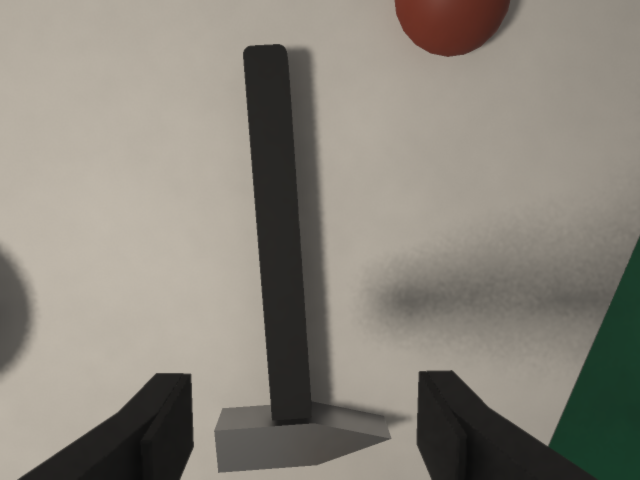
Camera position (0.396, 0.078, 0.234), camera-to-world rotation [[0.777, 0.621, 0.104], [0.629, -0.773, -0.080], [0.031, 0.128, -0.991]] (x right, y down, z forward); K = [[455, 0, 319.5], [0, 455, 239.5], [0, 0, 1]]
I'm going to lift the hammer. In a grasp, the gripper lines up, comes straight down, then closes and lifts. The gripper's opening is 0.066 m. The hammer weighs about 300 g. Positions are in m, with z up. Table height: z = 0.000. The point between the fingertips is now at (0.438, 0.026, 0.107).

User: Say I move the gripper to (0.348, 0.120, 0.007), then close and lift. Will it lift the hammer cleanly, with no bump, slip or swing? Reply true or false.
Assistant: false
